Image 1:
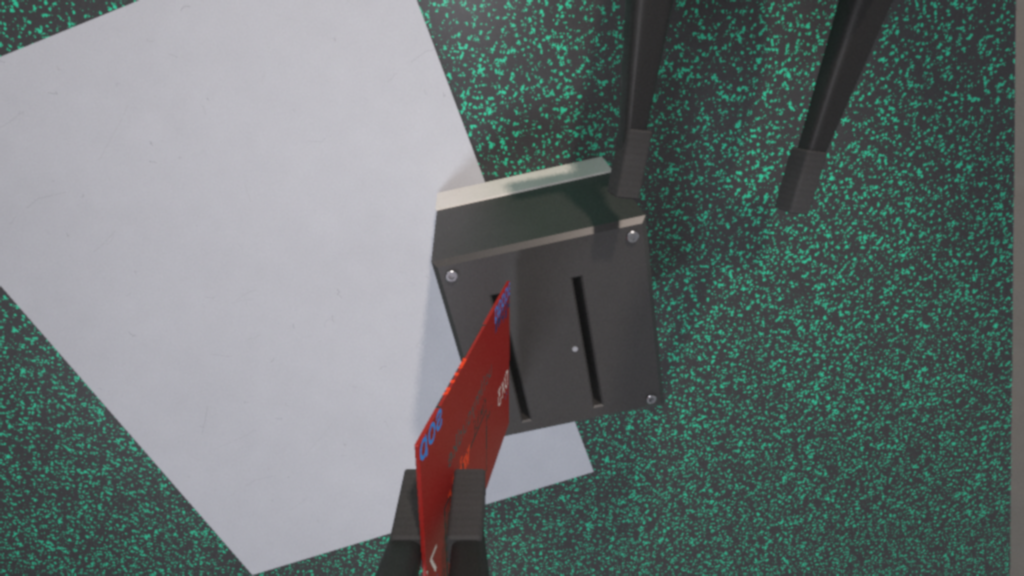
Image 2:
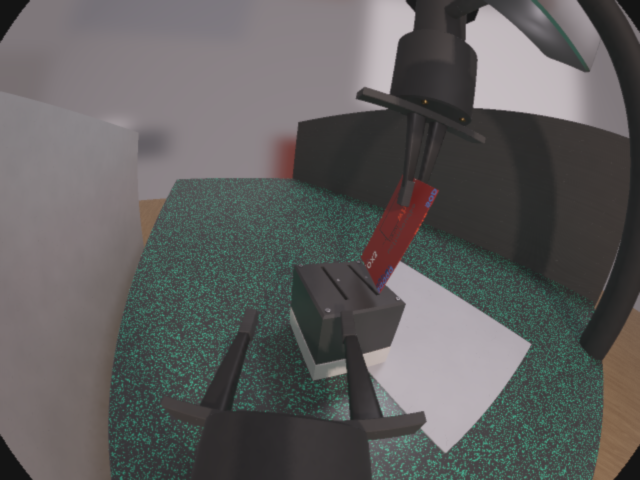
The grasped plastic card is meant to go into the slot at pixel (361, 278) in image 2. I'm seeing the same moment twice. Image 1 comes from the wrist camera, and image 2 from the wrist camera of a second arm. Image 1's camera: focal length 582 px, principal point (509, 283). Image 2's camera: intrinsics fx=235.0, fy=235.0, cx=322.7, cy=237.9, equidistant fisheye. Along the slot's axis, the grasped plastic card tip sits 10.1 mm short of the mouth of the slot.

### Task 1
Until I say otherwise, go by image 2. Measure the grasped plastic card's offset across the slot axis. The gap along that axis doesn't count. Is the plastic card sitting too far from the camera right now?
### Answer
No
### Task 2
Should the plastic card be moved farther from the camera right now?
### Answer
Yes
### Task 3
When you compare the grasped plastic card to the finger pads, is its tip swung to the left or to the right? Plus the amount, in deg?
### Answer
11° left
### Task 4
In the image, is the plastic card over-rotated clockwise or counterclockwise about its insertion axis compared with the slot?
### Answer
clockwise
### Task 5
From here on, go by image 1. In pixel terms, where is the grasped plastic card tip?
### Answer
(508, 355)
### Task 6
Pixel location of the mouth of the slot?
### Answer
(512, 361)
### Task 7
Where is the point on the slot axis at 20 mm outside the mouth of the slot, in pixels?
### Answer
(516, 397)
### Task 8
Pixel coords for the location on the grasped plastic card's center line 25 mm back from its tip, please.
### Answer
(491, 395)
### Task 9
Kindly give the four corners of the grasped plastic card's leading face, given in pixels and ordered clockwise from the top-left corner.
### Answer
(507, 284), (509, 285), (508, 420), (506, 419)
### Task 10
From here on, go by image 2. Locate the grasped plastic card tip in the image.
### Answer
(369, 273)
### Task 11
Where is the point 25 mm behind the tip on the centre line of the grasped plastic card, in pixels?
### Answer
(383, 248)
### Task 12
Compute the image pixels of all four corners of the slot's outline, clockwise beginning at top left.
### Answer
(346, 264), (349, 264), (379, 294), (376, 294)
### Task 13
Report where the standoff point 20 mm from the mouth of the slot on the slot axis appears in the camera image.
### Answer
(365, 257)
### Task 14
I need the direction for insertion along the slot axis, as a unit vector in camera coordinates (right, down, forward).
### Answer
[-0.11, 0.94, 0.33]
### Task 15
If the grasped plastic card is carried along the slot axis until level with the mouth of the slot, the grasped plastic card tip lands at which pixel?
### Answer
(367, 283)
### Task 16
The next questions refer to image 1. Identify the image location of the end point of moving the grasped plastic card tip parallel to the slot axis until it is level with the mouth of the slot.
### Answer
(506, 339)
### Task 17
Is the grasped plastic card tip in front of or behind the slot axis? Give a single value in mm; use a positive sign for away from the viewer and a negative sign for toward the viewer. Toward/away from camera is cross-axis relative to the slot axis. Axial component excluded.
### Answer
-9.8
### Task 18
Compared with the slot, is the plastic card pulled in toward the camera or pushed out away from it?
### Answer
Pulled in
